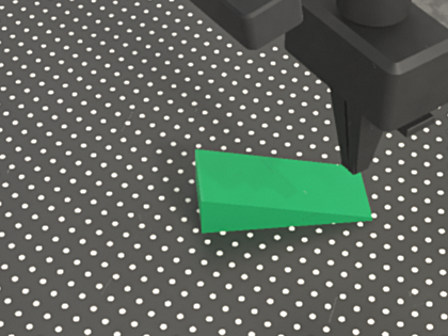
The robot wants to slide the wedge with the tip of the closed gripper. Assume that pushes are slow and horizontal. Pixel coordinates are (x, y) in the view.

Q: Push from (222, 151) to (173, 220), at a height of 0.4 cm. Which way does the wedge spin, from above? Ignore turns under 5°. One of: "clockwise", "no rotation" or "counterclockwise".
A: counterclockwise
